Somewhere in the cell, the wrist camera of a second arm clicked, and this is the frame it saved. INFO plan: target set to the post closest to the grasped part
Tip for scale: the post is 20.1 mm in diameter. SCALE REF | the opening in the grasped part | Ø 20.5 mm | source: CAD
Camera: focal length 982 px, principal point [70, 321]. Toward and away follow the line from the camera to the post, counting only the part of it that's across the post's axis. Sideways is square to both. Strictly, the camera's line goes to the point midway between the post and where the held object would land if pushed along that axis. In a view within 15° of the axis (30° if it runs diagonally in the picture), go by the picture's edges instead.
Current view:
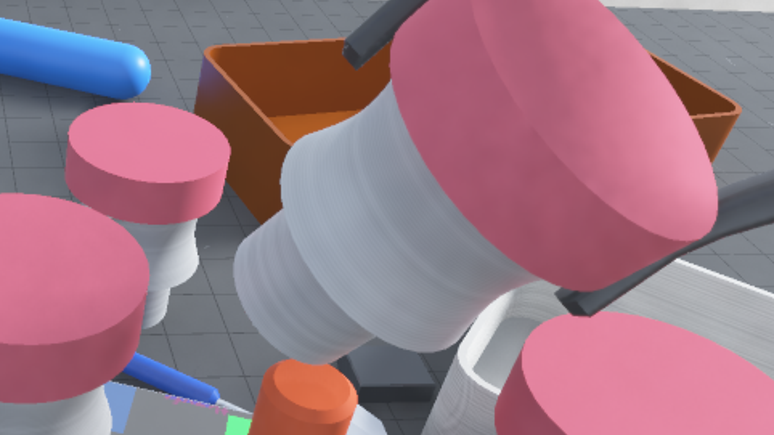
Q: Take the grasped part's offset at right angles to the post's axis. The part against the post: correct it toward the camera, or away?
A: toward the camera
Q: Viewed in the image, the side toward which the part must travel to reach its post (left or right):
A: Right
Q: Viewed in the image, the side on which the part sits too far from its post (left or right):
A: Left
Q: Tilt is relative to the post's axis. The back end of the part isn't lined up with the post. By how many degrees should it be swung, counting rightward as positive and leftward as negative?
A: -30.5°
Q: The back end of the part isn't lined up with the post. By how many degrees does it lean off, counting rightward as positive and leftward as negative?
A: +30.5°
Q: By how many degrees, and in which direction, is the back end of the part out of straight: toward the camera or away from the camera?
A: 9.0°, toward the camera
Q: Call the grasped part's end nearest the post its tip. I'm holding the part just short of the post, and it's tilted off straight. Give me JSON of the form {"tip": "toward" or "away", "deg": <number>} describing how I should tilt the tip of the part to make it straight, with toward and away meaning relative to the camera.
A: {"tip": "toward", "deg": 9.0}
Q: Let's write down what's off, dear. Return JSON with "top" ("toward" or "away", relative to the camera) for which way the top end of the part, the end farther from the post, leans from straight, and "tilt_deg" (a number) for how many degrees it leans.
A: {"top": "toward", "tilt_deg": 9.0}
